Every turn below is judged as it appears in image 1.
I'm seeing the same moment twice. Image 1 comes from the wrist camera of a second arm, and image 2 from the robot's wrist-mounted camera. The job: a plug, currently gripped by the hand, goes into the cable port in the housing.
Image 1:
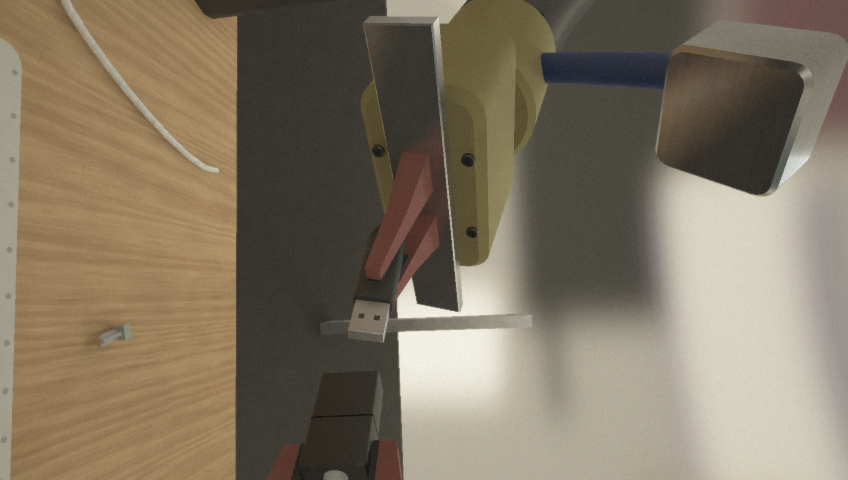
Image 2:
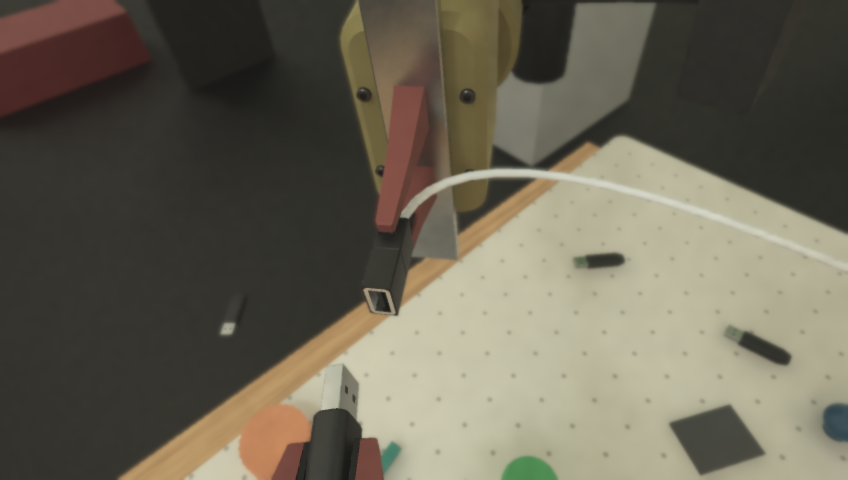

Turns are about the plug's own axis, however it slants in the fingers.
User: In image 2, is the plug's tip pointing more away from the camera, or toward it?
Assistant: Away

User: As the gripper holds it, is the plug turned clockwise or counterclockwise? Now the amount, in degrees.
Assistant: Clockwise, 10°
